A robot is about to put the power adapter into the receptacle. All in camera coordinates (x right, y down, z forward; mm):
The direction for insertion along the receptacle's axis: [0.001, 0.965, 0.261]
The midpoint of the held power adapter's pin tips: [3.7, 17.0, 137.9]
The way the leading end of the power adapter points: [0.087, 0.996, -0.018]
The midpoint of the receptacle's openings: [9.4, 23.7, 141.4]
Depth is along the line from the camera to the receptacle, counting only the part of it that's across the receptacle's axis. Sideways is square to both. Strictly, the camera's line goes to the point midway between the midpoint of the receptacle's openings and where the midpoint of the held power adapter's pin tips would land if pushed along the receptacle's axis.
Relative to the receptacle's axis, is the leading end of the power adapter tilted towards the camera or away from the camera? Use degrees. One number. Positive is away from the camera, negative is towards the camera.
-16
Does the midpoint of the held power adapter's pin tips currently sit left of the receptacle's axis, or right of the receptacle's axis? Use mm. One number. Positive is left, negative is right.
6
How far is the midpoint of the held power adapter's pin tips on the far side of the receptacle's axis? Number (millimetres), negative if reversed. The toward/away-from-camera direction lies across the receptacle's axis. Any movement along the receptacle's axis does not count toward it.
-2
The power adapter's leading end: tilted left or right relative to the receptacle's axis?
right
